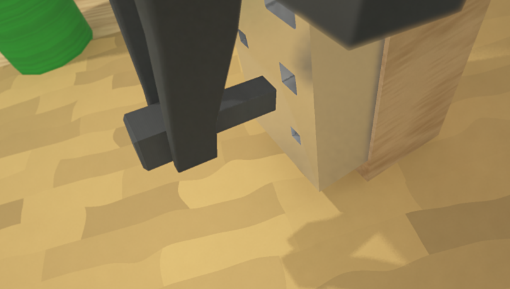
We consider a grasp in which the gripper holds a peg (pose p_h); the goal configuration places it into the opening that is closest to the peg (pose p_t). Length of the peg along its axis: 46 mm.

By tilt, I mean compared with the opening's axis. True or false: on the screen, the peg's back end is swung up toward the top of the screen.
True

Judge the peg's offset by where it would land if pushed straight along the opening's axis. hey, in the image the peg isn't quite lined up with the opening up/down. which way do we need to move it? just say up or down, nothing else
up

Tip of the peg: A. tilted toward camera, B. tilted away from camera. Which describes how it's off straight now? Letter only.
B

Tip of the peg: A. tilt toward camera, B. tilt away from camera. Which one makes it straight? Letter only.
A

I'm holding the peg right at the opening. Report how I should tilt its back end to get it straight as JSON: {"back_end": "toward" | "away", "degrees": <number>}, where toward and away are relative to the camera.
{"back_end": "away", "degrees": 8}
